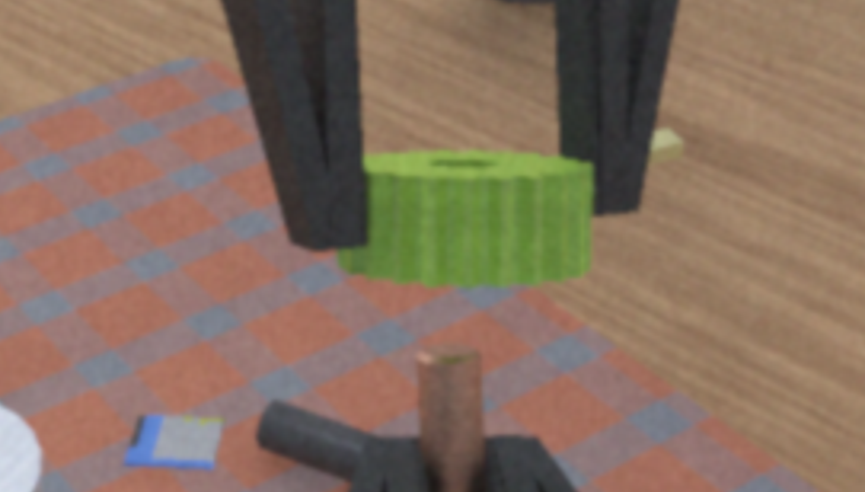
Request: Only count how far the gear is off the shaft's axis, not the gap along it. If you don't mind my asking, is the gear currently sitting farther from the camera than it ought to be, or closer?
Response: closer

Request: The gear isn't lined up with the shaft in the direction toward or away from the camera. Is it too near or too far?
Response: Too near

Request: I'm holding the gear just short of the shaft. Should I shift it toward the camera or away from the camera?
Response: I should shift it away from the camera.

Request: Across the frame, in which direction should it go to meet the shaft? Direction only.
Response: left

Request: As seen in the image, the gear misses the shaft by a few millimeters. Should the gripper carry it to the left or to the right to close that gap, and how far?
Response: To the left, 1.7 mm

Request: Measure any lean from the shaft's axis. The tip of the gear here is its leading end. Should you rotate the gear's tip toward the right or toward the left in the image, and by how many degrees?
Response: Toward the right, 3°

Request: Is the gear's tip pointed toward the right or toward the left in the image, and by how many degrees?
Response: Toward the left, 3°

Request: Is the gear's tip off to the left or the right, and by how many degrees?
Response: The left, 3°
